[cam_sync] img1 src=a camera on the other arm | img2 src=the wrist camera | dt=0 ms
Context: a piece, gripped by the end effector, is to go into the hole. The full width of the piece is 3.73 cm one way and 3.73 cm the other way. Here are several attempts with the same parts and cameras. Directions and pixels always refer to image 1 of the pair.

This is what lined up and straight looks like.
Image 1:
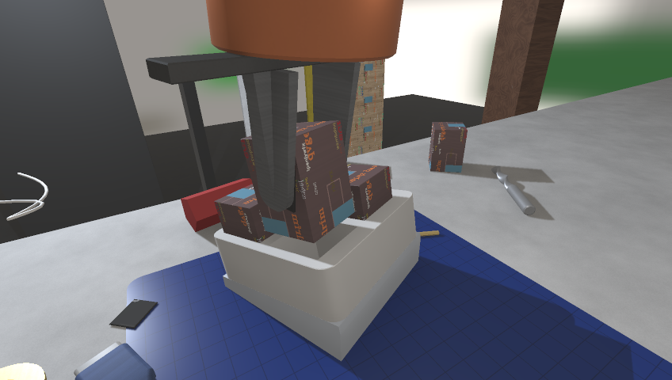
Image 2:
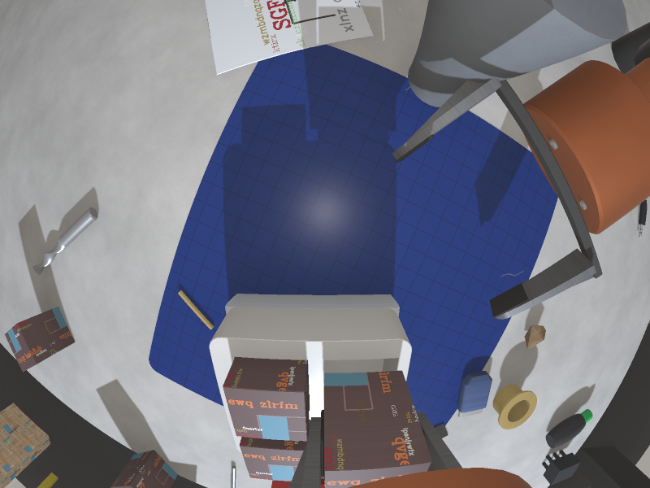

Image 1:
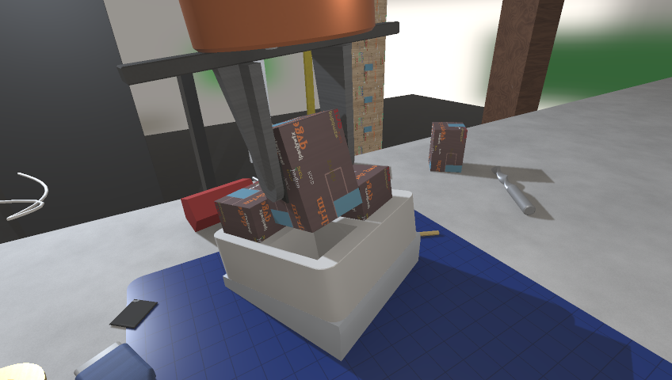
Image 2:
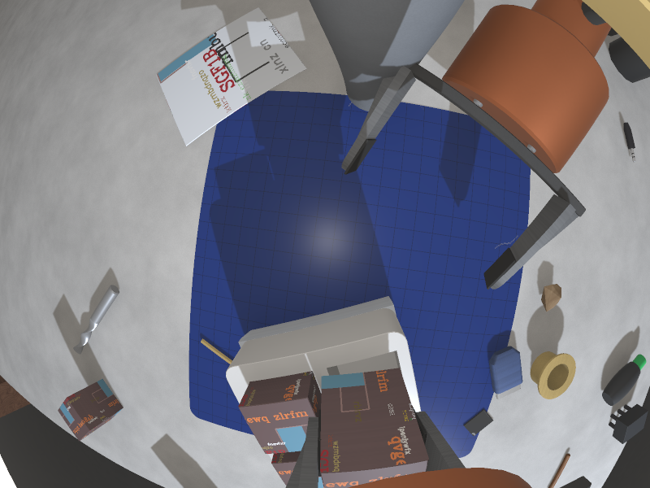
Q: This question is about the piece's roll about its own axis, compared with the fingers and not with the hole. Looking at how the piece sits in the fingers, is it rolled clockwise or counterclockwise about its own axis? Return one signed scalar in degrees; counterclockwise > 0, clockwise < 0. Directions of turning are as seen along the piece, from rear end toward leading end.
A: 6
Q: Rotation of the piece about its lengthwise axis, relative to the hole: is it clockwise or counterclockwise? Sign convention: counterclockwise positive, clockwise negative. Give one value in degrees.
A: -11
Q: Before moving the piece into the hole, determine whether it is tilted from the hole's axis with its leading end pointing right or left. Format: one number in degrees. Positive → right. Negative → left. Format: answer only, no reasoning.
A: 5
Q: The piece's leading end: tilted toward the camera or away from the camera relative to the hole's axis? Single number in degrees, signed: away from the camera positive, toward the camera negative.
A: -4
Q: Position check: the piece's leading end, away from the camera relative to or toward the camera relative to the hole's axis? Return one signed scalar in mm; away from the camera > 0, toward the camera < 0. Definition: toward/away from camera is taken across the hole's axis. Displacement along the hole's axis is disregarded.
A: 0
